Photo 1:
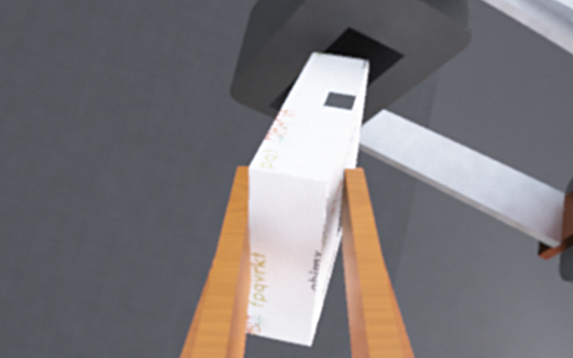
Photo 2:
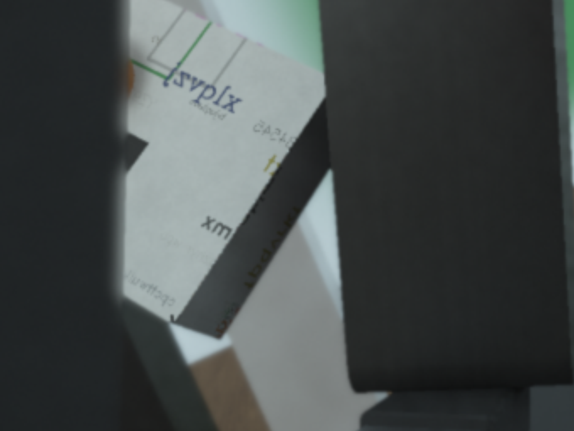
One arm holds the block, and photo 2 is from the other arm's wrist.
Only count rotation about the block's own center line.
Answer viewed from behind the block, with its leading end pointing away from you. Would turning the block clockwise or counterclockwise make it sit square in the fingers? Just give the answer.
Counterclockwise

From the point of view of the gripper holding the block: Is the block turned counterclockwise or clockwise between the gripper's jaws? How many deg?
3° clockwise

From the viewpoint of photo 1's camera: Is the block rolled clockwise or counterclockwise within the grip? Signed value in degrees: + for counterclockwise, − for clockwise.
-3

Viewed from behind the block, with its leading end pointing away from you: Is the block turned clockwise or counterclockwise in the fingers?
Clockwise
